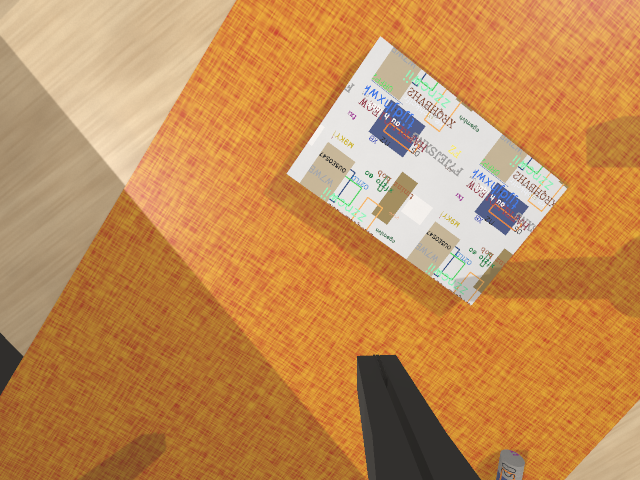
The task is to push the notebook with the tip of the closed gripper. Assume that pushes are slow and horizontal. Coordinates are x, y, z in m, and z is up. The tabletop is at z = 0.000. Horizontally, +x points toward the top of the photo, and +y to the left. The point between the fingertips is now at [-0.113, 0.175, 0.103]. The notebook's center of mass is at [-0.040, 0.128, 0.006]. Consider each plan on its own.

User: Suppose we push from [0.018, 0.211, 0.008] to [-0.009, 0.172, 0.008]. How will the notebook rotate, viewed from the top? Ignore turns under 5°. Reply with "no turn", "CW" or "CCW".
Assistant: no turn

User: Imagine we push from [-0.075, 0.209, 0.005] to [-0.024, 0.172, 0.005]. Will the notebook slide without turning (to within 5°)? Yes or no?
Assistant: No

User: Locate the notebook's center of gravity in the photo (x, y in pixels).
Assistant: [425, 180]

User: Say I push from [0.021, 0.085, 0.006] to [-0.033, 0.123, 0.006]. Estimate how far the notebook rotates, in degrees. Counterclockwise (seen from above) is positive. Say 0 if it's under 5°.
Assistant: 0

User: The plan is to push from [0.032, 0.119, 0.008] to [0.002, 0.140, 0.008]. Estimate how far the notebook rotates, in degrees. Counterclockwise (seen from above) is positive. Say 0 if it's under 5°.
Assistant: 14

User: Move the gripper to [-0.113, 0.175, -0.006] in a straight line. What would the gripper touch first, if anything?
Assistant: The table

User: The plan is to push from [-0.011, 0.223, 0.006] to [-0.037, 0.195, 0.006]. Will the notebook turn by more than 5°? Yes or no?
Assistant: Yes

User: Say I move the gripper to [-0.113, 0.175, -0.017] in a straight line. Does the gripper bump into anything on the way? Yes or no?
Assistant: Yes

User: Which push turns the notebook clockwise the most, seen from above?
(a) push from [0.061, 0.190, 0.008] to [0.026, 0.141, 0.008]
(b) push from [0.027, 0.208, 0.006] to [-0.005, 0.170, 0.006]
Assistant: (a)

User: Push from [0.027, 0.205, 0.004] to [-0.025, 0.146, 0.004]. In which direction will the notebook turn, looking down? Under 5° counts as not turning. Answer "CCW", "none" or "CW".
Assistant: none
